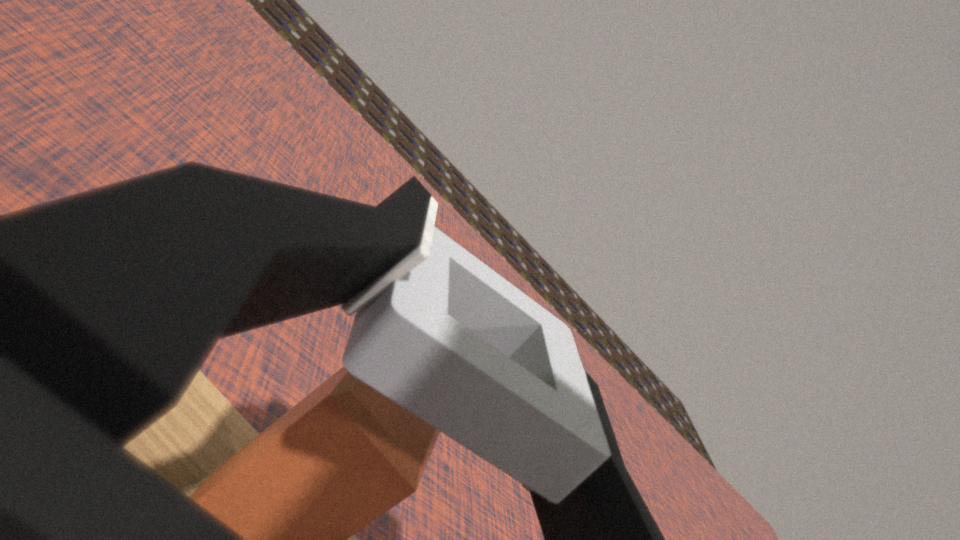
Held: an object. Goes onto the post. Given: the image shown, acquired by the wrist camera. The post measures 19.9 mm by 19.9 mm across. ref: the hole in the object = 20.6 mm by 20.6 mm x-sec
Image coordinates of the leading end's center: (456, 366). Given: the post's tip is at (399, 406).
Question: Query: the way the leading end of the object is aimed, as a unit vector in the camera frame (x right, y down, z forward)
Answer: [-0.64, 0.71, 0.29]
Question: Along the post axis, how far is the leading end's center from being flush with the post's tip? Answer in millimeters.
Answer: 11.6 mm
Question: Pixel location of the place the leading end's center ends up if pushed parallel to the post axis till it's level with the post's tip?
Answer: (404, 405)
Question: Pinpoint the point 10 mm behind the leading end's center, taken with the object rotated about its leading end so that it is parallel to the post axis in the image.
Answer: (503, 331)
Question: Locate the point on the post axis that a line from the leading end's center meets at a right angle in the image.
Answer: (451, 366)
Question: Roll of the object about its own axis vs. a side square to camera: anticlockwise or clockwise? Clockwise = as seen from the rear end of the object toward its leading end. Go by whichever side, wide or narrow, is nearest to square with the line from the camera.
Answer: anticlockwise
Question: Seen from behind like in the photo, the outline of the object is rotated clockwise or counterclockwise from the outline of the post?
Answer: counterclockwise
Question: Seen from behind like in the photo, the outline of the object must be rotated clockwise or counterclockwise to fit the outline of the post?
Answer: clockwise
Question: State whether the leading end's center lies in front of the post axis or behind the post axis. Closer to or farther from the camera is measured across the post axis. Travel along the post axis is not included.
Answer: behind
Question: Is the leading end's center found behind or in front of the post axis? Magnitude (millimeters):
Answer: behind, 1.5 mm
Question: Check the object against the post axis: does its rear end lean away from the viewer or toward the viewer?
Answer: toward
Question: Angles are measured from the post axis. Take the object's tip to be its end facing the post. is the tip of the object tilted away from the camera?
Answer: yes
